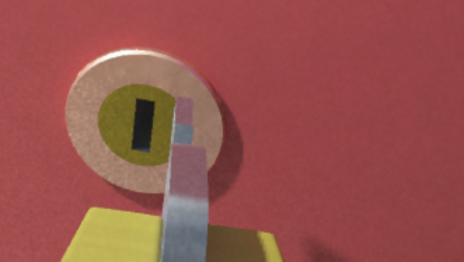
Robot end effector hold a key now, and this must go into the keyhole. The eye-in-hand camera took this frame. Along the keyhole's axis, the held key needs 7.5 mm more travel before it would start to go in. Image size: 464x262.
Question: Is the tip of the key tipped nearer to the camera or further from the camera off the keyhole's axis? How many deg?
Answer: further, 10.7°
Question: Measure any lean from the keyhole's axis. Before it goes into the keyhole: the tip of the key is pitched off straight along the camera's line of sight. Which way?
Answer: Away from the lens
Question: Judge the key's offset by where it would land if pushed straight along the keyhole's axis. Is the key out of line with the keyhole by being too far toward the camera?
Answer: Yes
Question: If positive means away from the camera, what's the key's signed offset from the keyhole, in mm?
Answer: -8 mm
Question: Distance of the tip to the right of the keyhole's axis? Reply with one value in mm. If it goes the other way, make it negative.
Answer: 5
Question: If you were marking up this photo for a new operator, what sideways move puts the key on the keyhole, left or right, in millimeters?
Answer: Left, 5 mm
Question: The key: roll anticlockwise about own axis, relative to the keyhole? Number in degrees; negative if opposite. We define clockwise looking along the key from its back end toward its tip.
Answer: 0.0
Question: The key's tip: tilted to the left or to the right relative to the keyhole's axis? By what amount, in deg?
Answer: left, 3.7°
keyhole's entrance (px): (143, 125)
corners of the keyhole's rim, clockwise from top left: (136, 97), (155, 101), (149, 152), (131, 149)
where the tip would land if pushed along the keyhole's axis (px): (187, 91)
